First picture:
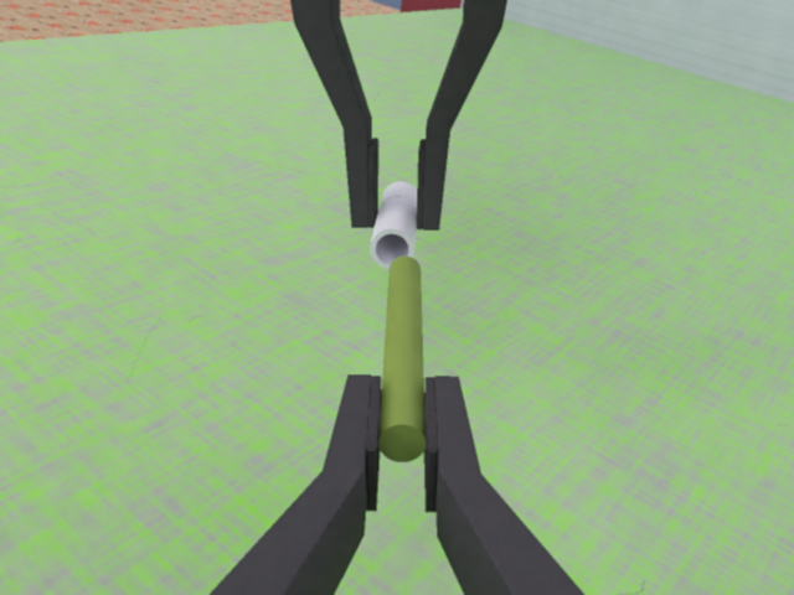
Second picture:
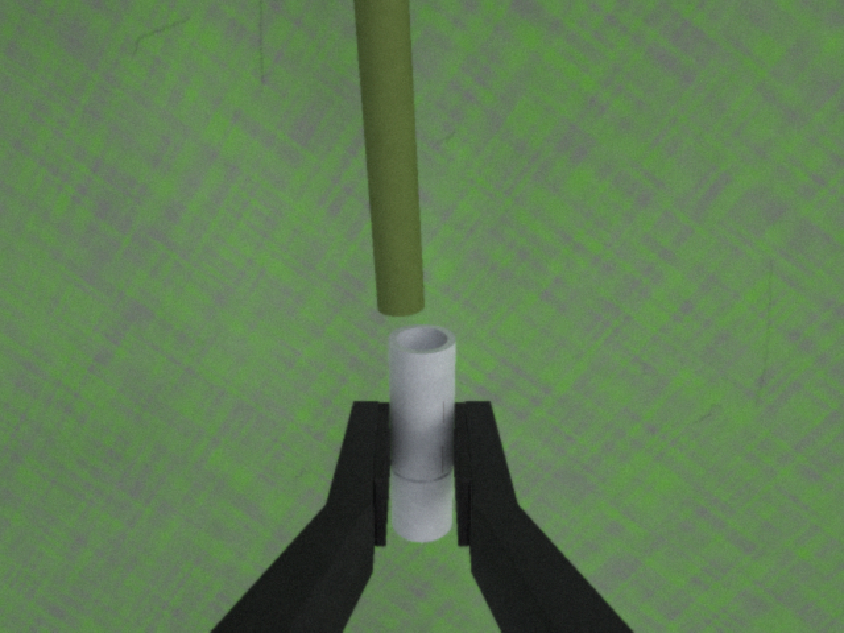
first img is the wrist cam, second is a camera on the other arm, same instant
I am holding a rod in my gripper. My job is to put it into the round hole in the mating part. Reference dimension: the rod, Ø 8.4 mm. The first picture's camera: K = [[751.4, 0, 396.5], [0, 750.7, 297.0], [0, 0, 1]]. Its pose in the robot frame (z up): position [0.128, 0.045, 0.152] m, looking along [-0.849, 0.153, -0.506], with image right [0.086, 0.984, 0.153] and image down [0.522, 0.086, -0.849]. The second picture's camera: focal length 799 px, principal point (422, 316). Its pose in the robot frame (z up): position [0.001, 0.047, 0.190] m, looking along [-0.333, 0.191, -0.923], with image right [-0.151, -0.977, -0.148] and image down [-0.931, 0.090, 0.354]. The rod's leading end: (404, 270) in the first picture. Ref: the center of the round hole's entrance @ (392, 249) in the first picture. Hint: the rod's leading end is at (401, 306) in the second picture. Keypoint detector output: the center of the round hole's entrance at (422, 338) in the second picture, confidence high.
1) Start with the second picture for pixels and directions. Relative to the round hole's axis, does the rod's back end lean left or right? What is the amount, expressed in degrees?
left, 3°

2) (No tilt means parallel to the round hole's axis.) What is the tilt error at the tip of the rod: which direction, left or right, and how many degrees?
Right, 3°

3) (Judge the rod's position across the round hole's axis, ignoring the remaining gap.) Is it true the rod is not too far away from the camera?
No

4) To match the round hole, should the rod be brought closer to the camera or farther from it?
Closer
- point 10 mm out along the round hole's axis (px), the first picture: (389, 264)
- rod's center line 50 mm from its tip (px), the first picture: (403, 372)
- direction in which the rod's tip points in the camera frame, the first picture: [0.02, -0.45, 0.89]
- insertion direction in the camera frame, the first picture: [0.06, -0.45, 0.89]
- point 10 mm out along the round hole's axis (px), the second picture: (422, 286)
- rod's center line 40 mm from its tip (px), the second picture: (386, 75)
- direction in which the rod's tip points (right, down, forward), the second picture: [0.05, 0.91, 0.41]
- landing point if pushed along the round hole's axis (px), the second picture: (401, 328)
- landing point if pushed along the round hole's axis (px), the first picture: (405, 263)

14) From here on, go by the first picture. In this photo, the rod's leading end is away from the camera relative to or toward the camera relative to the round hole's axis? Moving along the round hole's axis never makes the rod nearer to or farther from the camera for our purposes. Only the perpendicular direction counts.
away

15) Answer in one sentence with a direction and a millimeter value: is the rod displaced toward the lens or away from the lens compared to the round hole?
It is displaced 3.5 mm away from the lens.
